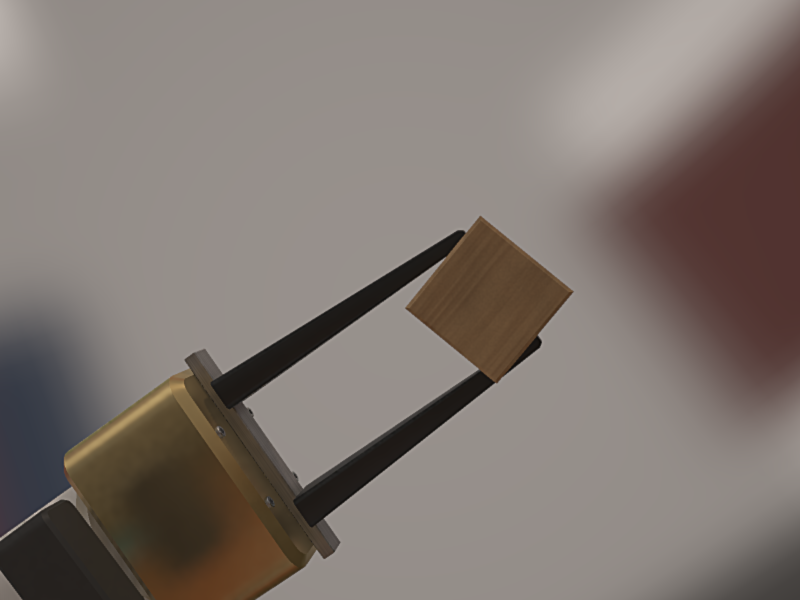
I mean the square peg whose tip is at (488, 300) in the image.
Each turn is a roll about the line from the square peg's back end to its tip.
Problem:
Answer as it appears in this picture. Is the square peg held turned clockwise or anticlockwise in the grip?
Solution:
Anticlockwise
